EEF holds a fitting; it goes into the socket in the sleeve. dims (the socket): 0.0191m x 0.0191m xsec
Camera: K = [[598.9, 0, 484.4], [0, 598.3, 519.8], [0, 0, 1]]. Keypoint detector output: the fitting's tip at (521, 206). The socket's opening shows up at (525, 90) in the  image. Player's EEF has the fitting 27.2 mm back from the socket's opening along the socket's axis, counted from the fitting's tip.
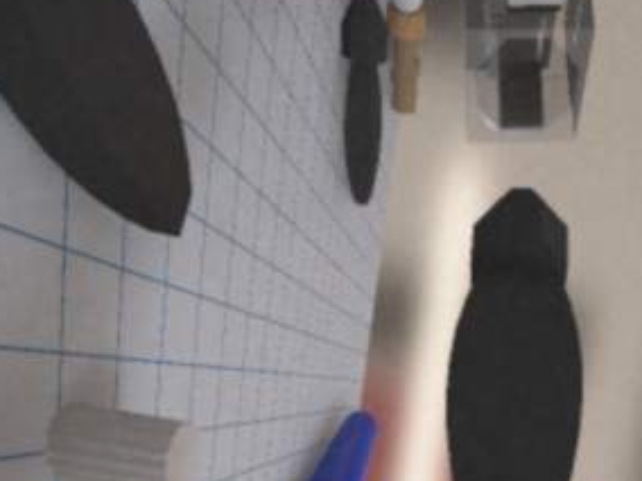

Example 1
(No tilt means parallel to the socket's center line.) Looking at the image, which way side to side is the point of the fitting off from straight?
Right
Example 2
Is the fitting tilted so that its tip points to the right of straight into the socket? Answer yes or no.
yes
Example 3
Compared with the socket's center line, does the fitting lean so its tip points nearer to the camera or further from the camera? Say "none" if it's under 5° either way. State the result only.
further
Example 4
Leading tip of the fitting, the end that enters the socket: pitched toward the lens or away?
Away
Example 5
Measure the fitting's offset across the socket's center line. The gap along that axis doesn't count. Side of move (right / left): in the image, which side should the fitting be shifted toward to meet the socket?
Right
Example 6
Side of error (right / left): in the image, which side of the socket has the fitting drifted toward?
Left
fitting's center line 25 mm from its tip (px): (517, 310)
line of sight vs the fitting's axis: 39°
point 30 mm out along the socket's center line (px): (533, 218)
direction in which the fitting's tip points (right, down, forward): [0.05, -0.92, 0.40]
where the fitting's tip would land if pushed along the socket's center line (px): (513, 90)
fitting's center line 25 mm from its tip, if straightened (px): (528, 325)
